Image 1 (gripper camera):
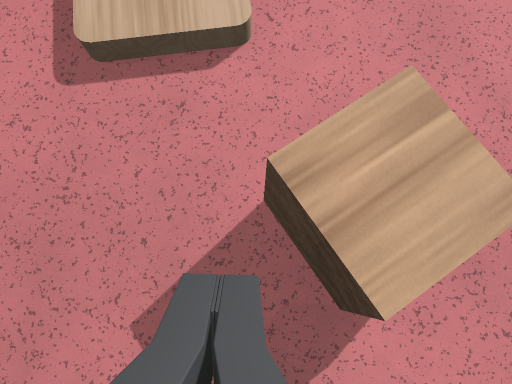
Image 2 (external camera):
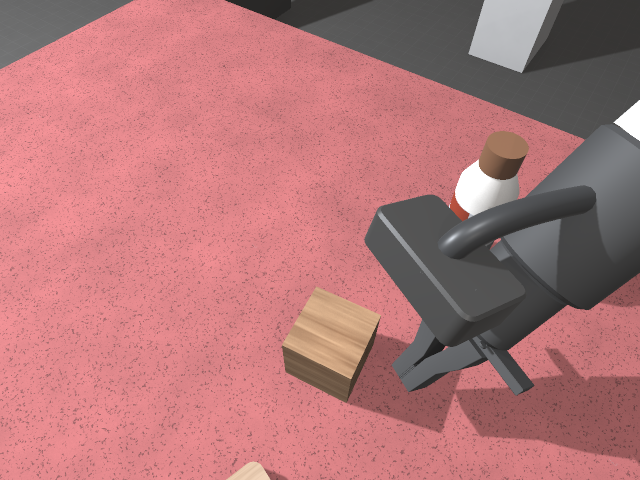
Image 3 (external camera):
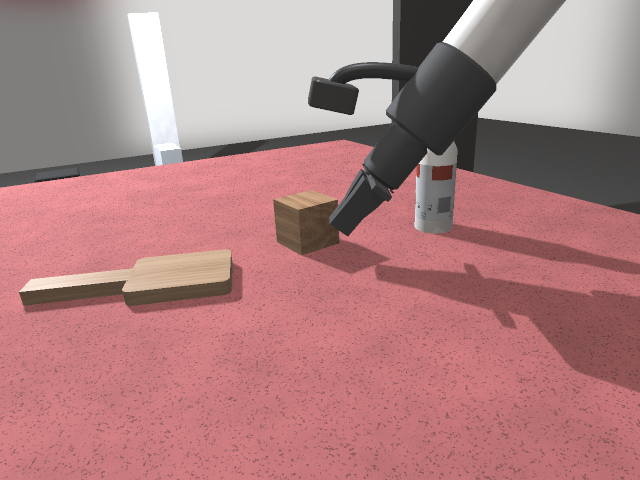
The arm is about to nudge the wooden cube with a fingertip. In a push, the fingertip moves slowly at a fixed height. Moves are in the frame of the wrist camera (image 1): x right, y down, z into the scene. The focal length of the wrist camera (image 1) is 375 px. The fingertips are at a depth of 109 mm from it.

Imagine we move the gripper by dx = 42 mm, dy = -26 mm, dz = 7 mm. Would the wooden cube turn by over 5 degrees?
No.
